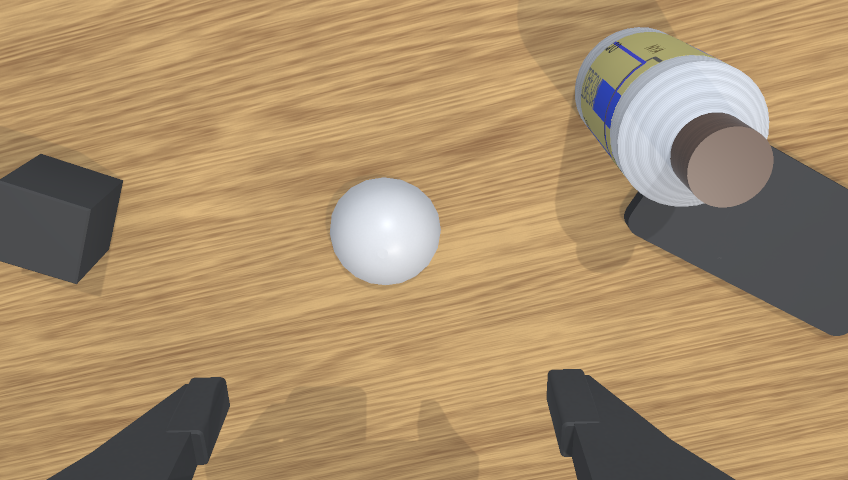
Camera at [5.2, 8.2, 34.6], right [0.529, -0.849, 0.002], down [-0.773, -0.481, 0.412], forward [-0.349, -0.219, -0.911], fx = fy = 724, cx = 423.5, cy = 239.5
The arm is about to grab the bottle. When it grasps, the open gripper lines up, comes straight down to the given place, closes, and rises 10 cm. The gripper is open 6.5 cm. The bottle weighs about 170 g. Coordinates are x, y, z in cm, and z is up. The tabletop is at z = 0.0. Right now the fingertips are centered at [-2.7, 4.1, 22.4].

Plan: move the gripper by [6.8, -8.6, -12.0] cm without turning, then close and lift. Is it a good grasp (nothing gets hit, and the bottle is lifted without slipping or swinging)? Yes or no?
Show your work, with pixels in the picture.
Open fingertips: [622, 154] and [809, 149]
Their height above the table: 10.4 cm
Way in: clear.
The fingers overlap it by 1.6 cm from their tips.
Width at the pads: 2.7 cm
Once gripped, the pads press on it head-on.
Weight: about 170 g
Center of mass: [665, 114], 0.1 cm horizontally from the middle of where it's gripped
The pads can hold that.
Answer: Yes
